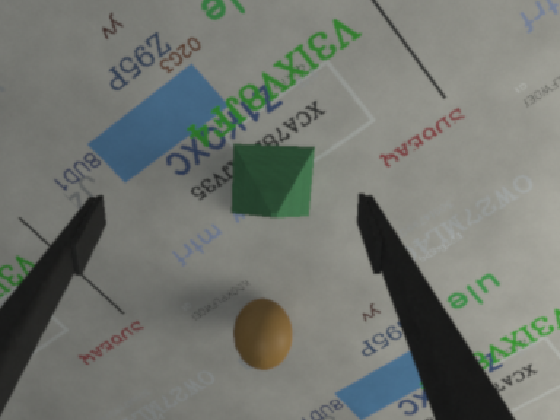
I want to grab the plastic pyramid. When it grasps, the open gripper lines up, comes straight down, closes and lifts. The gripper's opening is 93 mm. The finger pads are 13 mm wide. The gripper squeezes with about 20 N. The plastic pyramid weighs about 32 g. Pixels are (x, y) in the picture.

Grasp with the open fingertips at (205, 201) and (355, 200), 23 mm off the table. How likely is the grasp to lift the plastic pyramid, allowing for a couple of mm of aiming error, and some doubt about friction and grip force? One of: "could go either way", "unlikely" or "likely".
could go either way
